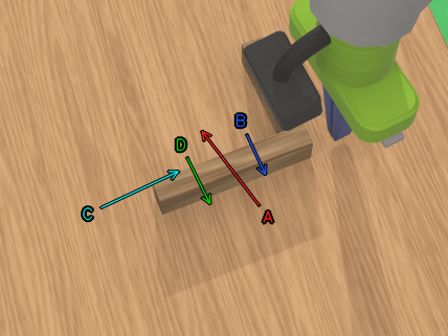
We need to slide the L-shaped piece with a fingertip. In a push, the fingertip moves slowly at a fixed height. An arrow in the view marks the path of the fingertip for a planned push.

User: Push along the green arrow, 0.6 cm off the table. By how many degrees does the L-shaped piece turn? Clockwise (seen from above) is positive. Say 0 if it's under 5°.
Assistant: -23

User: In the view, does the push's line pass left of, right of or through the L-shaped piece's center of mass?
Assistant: Left of it

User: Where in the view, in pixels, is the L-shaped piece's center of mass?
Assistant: (249, 137)

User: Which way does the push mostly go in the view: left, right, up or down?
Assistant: down

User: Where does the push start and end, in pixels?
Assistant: From (187, 157) to (209, 203)
